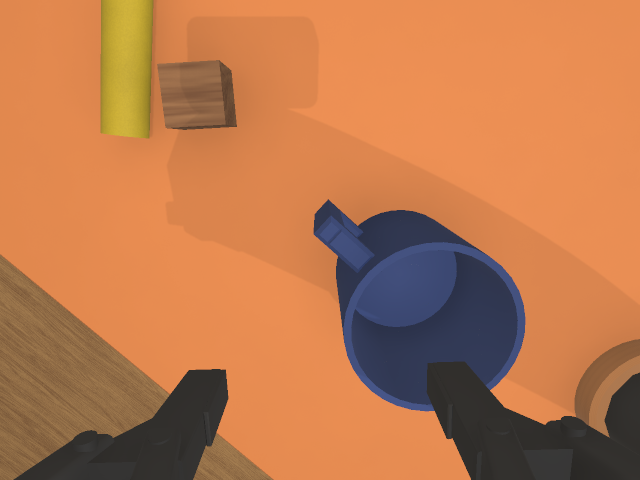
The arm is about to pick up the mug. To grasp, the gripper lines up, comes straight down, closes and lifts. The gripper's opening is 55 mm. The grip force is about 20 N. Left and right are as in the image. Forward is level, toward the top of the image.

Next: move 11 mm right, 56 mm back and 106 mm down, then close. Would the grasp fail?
Yes.

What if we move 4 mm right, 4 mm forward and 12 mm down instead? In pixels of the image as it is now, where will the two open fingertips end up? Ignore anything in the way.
[247, 350] and [429, 344]
